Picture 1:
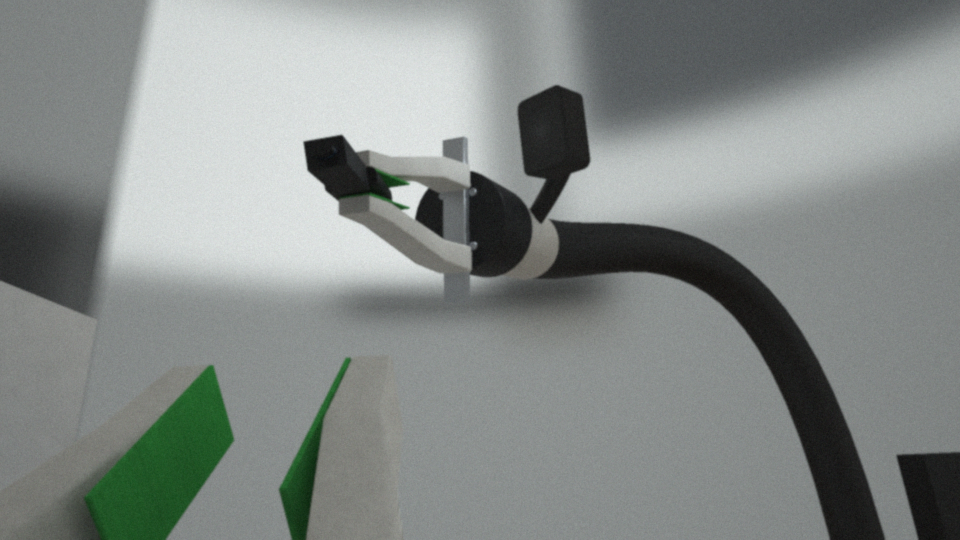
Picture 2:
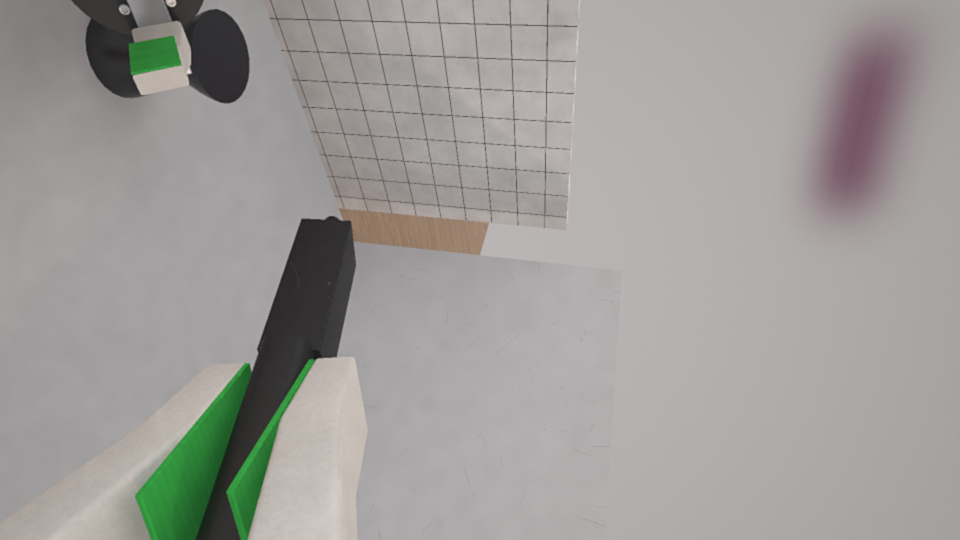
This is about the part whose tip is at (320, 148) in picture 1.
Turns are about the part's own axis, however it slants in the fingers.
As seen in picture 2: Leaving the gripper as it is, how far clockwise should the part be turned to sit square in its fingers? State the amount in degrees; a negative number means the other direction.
-9.1

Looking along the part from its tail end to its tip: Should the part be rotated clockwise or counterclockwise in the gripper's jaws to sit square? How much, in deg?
9.1° counterclockwise

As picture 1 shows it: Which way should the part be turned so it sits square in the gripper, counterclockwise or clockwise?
Clockwise
